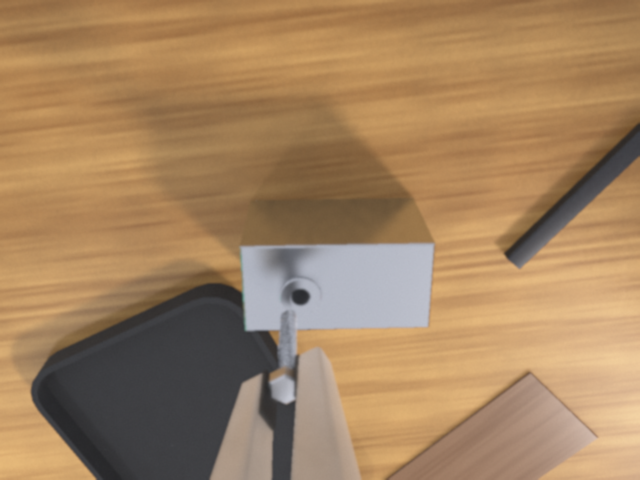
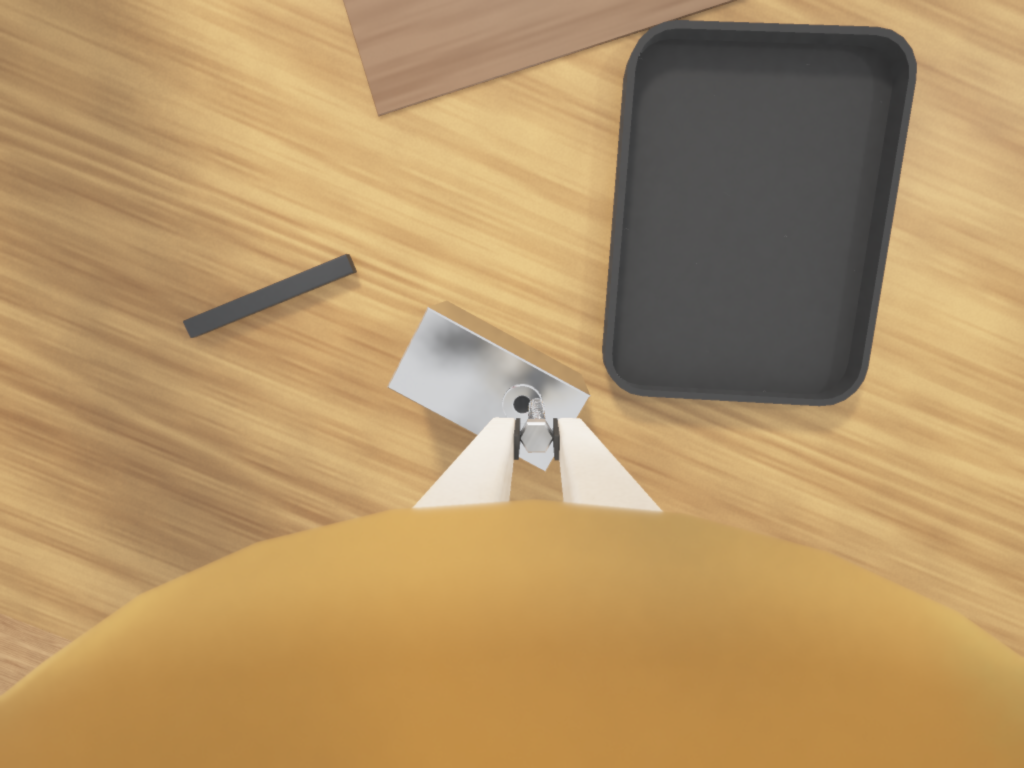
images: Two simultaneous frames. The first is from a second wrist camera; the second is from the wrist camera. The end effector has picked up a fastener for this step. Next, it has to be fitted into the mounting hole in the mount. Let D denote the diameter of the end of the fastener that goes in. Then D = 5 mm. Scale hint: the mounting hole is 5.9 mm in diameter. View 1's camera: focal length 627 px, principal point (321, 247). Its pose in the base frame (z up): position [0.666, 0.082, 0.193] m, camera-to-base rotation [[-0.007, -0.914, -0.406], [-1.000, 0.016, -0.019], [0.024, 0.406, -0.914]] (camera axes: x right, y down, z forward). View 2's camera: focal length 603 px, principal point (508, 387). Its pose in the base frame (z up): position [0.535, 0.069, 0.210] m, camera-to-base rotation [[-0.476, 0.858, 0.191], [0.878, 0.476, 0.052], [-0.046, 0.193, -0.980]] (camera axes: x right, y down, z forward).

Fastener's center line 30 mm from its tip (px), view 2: (536, 431)
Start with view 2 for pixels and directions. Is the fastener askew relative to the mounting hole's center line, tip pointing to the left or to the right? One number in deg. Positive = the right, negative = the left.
0.0
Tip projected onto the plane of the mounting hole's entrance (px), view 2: (536, 401)
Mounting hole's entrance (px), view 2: (522, 404)
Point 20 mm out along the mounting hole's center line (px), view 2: (520, 420)
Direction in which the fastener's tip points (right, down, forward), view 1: [-0.02, -0.41, 0.91]
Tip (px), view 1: (288, 315)
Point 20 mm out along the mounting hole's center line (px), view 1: (299, 332)
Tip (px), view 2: (536, 405)
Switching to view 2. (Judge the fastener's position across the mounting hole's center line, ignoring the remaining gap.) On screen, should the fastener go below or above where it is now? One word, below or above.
below
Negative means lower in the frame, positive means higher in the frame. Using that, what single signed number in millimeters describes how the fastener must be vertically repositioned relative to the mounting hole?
-1.1 mm
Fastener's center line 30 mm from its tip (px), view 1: (286, 374)
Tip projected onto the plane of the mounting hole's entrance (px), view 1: (289, 306)
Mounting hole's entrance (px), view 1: (300, 297)
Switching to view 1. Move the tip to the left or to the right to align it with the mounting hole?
Right
